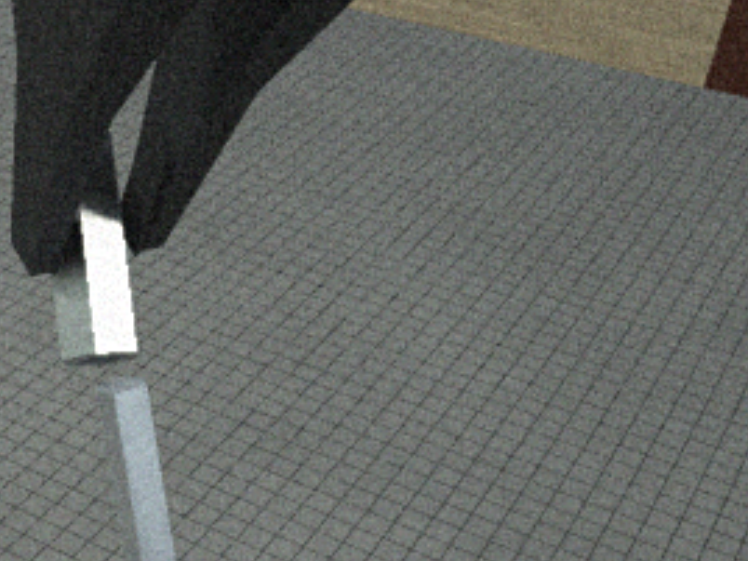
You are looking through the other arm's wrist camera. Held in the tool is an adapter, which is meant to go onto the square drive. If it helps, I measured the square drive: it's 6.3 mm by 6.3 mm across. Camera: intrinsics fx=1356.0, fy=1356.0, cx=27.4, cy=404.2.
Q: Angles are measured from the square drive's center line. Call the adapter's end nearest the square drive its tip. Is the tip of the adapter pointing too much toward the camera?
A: Yes
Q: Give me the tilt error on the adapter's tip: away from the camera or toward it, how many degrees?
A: Toward the camera, 19°
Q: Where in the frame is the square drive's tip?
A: x=120, y=379
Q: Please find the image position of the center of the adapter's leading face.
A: x=100, y=360
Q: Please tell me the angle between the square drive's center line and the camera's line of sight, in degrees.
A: 78°
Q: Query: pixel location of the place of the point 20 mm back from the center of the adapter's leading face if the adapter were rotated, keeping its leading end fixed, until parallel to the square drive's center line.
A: x=79, y=232
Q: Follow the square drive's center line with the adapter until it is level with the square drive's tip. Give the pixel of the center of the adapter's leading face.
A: x=104, y=383
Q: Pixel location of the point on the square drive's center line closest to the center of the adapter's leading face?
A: x=116, y=356
